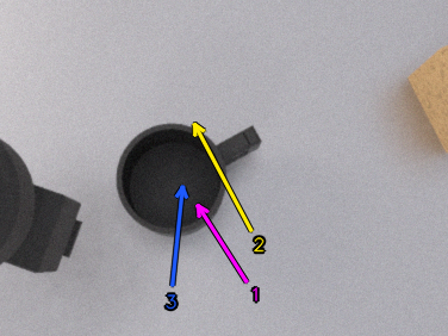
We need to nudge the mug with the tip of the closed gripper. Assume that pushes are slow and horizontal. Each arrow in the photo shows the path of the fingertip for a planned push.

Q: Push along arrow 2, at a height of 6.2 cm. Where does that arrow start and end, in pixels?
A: From [251, 230] to [194, 124]

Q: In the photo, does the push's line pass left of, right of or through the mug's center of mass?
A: Right of it

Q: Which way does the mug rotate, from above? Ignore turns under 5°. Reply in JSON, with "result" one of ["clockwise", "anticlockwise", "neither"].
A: {"result": "anticlockwise"}
